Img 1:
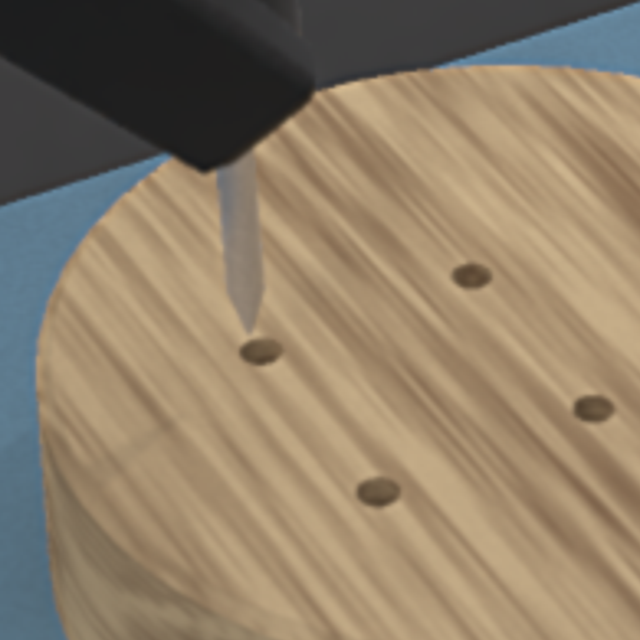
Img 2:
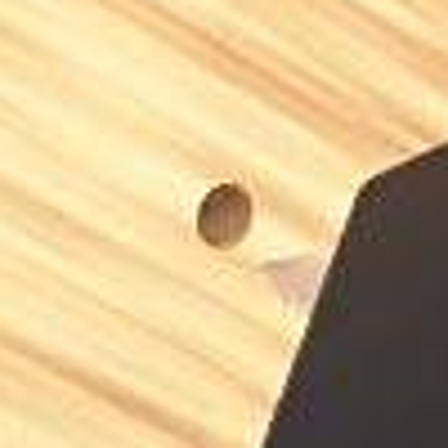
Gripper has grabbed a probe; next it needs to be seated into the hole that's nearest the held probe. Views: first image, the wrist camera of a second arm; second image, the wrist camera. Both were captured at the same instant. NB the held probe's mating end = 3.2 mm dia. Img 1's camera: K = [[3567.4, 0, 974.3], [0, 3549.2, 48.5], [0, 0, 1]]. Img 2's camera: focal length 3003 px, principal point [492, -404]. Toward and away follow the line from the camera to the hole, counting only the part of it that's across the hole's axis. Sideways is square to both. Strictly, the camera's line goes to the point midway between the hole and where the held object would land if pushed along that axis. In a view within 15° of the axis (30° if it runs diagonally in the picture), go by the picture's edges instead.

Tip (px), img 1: [249, 333]
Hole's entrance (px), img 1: [261, 351]
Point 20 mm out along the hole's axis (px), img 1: [256, 165]
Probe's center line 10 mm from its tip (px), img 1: [241, 239]
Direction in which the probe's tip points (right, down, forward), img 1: [-0.05, 0.82, 0.57]
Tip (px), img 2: [264, 266]
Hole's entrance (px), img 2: [225, 216]
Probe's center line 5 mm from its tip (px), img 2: [309, 282]
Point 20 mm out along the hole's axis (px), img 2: [428, 273]
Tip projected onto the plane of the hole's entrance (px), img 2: [229, 255]
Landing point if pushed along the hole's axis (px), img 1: [250, 366]
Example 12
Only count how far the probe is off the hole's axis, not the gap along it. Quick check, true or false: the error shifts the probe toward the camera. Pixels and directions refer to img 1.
True
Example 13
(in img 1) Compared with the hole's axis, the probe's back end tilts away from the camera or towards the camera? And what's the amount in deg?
1° away
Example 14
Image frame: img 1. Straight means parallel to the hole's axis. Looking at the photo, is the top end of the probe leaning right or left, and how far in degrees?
Left, 2°
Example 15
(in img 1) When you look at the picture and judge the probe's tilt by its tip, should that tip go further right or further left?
The tip should go further left.
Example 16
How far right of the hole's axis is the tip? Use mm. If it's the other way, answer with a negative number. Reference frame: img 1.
-0.9
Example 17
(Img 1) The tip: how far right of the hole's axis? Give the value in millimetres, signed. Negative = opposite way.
-0.9
